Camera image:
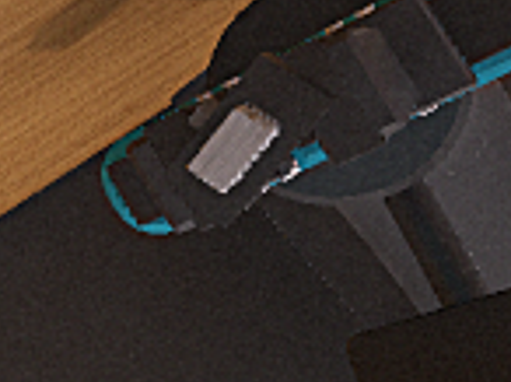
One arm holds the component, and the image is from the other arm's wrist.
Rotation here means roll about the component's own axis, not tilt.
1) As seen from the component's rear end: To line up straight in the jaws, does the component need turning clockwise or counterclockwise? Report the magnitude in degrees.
24.4 deg counterclockwise
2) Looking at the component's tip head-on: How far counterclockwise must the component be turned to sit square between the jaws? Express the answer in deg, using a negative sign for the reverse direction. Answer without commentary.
-24.4
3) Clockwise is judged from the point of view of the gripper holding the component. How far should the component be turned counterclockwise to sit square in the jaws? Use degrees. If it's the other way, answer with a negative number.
24.4
